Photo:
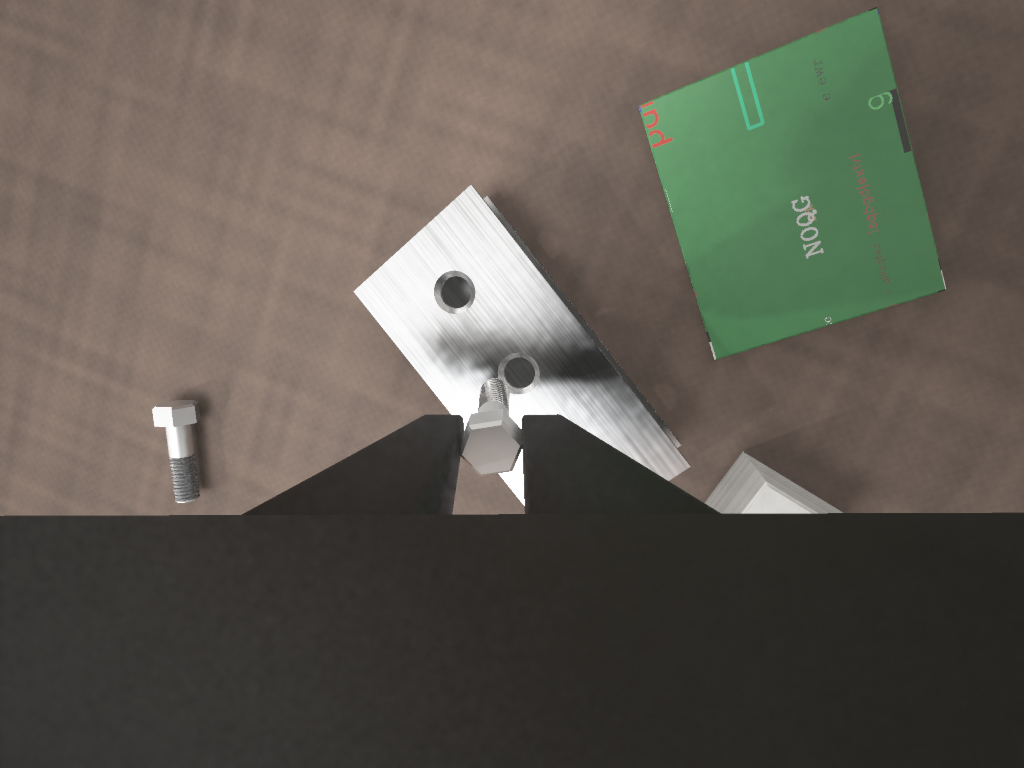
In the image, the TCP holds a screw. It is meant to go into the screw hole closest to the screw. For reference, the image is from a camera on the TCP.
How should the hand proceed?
Swing the screw's rear end 9.8 degrees to the left and 10.1 degrees toward the top of the picture, pivoting on its leading end. Move the screw 4.6 mm to the right and 3.4 mm toward the top of the picture. Then push it straight in.
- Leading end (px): [494, 390]
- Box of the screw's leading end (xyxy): [480, 377, 509, 404]
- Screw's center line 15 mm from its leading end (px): [492, 421]
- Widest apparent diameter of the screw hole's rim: 32 px
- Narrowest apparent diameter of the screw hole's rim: 31 px
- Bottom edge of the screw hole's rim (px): [518, 389]
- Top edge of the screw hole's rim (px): [518, 358]
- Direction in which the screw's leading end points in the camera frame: [0.00, -0.35, 0.94]

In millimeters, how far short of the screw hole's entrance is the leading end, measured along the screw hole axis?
Can't tell exactly from nearly end-on: probably 0 to 6 mm. A side view would help.
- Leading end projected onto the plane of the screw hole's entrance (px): [496, 389]
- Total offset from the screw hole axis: 5.7 mm
